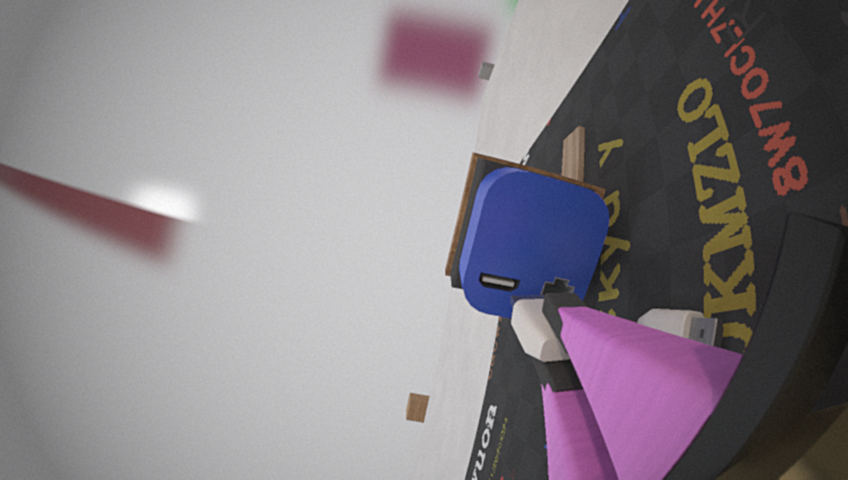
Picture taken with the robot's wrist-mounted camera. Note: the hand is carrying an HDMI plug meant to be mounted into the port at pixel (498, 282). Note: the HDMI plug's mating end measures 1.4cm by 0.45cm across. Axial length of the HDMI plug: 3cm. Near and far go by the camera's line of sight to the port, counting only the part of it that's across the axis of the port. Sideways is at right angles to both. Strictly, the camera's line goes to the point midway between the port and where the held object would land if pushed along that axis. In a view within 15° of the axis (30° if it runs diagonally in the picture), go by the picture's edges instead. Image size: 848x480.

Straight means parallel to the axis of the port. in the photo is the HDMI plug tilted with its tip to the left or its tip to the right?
left
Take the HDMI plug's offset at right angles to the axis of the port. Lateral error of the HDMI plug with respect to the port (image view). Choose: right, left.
Right
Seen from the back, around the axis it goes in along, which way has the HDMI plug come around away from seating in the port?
Counterclockwise
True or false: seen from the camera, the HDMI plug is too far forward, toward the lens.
False
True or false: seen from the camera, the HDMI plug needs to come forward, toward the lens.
True
